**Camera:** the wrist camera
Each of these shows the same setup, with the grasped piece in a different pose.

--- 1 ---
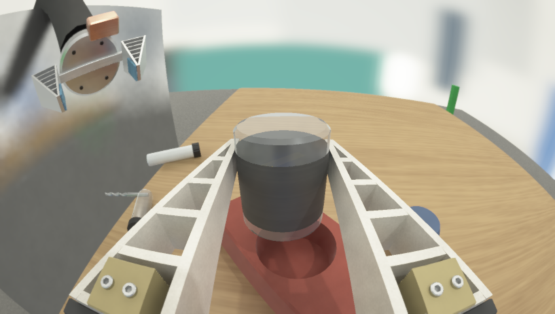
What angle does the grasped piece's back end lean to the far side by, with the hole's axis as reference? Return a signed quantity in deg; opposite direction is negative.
5
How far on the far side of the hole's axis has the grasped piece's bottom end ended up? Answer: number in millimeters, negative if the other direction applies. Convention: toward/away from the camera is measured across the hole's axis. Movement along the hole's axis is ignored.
4.8

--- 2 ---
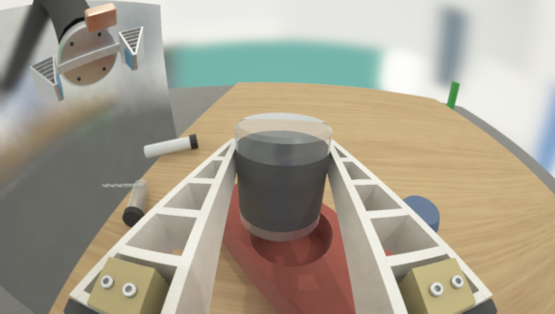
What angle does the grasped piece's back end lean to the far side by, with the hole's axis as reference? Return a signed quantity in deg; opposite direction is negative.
7
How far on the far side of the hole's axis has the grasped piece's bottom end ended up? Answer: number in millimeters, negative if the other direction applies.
1.1
